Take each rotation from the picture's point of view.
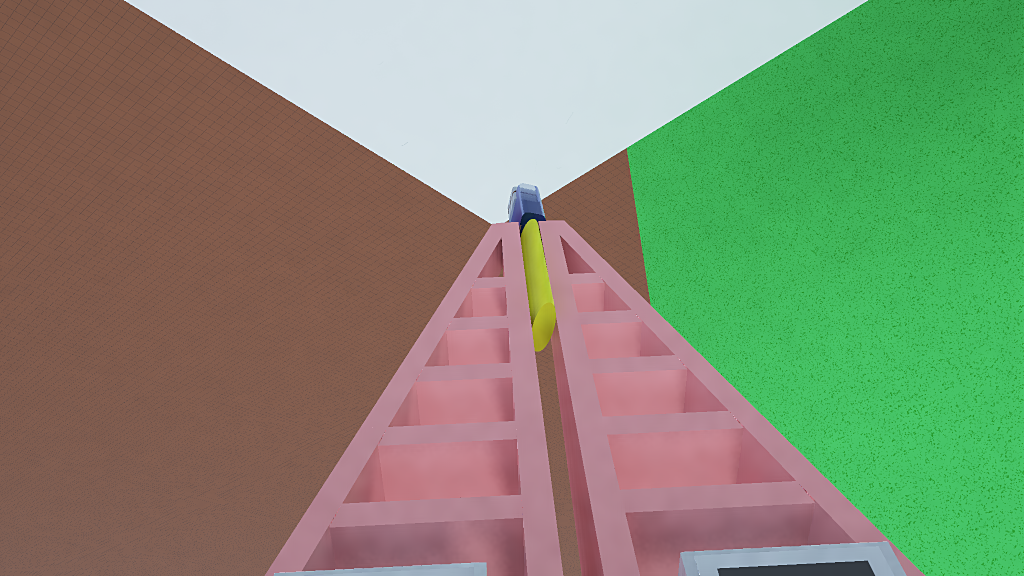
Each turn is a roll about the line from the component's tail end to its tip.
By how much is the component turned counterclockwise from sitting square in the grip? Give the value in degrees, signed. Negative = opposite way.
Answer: -15
